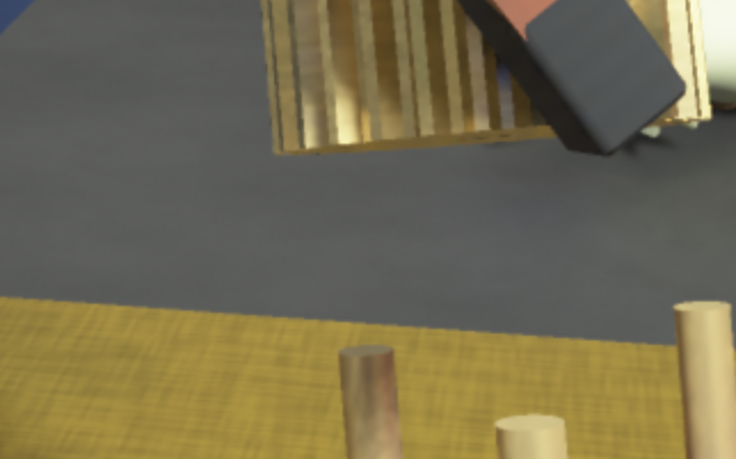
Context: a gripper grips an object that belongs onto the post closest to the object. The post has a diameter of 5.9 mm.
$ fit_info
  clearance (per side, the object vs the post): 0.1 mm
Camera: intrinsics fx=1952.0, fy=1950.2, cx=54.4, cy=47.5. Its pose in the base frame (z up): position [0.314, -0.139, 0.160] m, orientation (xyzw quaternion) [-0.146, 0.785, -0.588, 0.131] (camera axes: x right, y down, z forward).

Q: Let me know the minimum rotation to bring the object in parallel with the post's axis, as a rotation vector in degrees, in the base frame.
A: [-7, -2, 1]

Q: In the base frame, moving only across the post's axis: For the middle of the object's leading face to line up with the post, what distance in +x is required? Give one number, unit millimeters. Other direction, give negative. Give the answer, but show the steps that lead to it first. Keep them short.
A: Move right ≈ 1.5 mm, along [-0.97, -0.20, 0.10]
Move away from the camera ≈ -1.4 mm, along [0.17, -0.96, -0.23]
x: 1.5 × -0.97 + -1.4 × 0.17 = -1.7 mm
Answer: -1.7

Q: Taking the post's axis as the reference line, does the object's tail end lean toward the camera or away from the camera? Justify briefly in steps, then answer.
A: If it were straight, the object would be seen about 85° from end-on
It's seen about 92° from end-on
Its tail end leans 92 - 85 = 7° away from the camera, so its leading end points toward the camera
Answer: away

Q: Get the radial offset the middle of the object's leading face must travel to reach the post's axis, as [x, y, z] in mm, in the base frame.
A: [-1.7, 1.0, 0.5]

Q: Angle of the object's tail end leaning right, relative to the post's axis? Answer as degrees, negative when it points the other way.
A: -1

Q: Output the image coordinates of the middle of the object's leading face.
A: [487, 137]

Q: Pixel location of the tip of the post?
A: [529, 422]

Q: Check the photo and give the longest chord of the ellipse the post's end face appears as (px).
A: 70

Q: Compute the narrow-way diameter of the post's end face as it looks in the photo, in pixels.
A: 16

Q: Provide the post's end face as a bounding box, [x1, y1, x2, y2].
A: [494, 414, 564, 430]

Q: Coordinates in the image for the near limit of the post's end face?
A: [530, 430]

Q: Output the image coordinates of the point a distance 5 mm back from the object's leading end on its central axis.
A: [482, 80]

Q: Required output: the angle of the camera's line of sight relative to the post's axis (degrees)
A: 77

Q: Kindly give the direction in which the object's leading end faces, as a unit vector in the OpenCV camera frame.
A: [0.07, 0.99, -0.09]

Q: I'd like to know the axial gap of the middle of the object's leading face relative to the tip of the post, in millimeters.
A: 25.0

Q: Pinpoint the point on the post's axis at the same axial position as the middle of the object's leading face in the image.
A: [505, 137]

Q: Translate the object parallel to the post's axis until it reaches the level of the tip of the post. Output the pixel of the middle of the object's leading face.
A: [511, 419]
